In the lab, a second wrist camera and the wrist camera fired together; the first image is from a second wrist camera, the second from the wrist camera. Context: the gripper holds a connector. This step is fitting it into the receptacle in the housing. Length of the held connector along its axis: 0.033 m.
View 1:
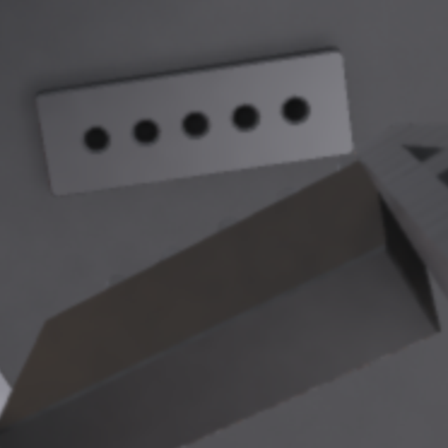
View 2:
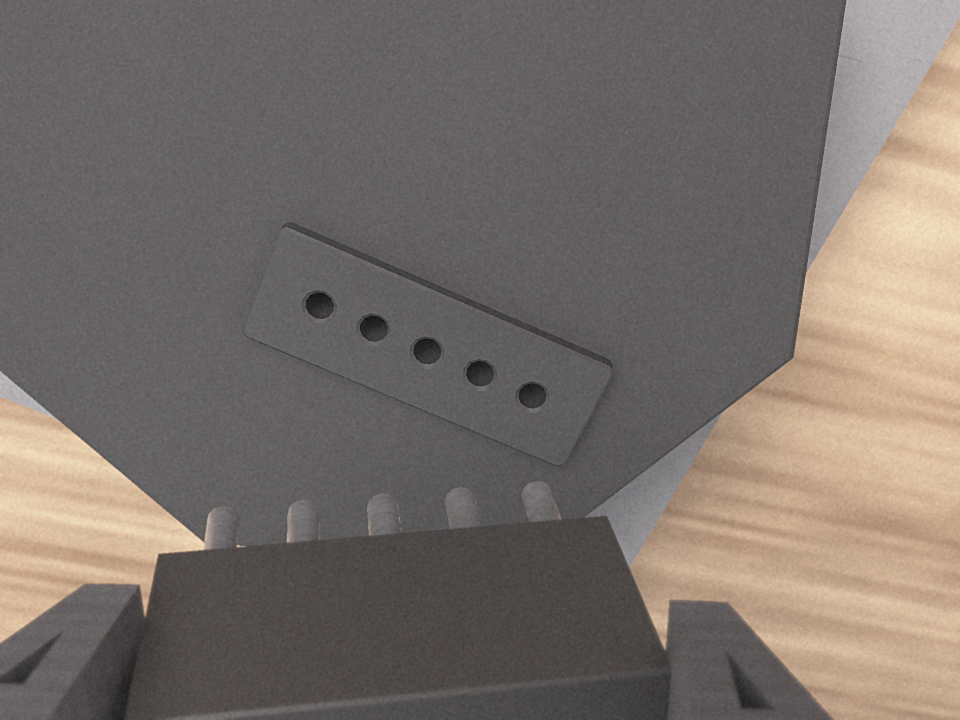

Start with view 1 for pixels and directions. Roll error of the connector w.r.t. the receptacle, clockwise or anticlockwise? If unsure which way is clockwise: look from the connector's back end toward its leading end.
Anticlockwise
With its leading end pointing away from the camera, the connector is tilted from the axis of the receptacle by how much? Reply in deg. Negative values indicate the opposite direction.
-1
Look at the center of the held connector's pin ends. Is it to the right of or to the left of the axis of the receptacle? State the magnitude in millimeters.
0.6 mm right
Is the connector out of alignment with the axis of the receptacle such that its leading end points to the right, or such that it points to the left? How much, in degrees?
11 deg right
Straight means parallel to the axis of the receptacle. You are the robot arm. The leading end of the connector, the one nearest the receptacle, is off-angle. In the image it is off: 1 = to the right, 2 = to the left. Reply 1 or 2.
1
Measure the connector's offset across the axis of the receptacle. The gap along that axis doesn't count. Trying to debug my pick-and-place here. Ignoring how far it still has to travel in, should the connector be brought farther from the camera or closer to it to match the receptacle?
Closer
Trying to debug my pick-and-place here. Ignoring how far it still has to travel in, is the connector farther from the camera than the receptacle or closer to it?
Farther
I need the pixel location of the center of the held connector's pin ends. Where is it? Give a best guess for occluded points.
(230, 229)
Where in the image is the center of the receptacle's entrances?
(195, 125)
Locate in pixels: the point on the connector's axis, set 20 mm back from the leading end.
(214, 315)
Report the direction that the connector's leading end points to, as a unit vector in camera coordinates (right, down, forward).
[0.19, -0.25, 0.95]
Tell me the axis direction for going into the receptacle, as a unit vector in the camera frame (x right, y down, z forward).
[0.00, -0.18, 0.98]
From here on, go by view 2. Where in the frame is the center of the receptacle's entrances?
(426, 352)
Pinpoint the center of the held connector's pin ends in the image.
(382, 506)
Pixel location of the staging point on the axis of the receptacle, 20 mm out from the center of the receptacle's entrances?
(410, 417)
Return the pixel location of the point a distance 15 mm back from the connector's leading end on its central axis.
(392, 598)
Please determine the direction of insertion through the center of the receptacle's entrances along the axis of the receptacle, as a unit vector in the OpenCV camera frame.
[0.06, -0.40, 0.91]
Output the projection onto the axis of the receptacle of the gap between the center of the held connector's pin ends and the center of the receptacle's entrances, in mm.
42.8
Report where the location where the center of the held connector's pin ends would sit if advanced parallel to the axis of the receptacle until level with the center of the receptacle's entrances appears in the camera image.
(425, 344)
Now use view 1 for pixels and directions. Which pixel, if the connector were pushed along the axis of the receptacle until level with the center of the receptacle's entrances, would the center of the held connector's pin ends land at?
(200, 130)
